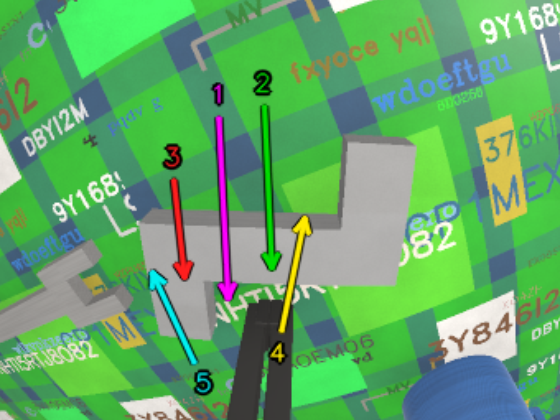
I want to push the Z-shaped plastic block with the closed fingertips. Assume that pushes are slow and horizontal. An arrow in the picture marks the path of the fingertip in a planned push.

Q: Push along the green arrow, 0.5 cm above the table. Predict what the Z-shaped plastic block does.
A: It slides along with almost no turn.
